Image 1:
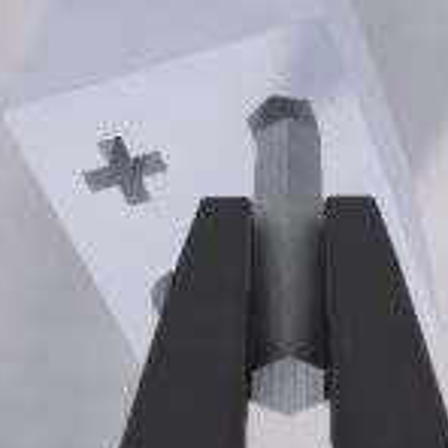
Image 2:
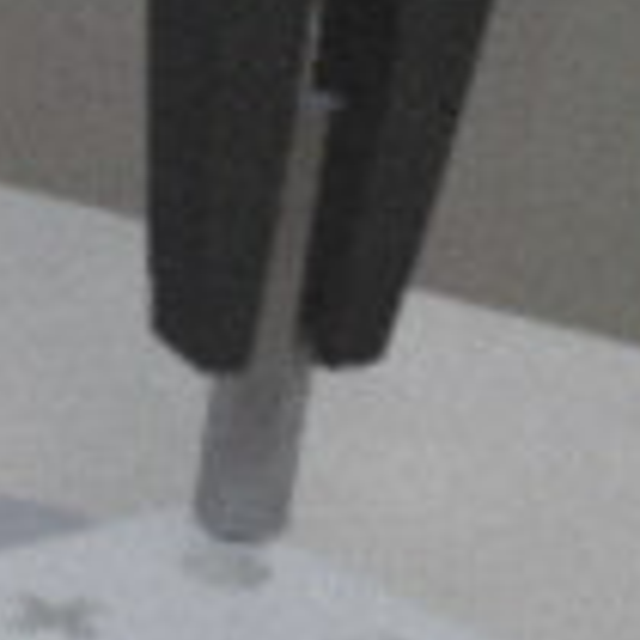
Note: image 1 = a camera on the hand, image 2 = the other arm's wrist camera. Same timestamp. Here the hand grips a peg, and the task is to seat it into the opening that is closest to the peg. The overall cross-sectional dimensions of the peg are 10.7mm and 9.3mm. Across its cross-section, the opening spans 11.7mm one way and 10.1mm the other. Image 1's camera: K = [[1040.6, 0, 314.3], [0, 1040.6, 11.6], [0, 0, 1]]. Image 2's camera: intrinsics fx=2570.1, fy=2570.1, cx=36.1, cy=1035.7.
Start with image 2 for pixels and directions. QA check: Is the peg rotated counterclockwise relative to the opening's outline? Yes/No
No
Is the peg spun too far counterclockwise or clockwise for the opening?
Clockwise
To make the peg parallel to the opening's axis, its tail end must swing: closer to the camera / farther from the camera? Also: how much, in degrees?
0 degrees
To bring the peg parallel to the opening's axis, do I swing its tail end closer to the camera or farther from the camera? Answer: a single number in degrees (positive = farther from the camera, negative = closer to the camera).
0
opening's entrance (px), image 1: (283, 125)
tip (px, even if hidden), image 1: (288, 144)
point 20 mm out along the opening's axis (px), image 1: (282, 206)
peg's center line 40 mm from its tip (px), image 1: (288, 343)
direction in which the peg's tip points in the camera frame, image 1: [-0.02, -0.45, 0.89]
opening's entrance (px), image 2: (225, 569)
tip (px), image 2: (238, 529)
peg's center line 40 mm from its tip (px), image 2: (293, 163)
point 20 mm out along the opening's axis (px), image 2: (251, 396)
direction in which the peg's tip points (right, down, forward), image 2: [-0.10, 0.83, 0.54]
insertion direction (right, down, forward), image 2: [-0.10, 0.83, 0.54]
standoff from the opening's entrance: 4.8 mm
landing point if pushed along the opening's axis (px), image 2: (232, 569)
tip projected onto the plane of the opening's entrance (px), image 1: (288, 127)
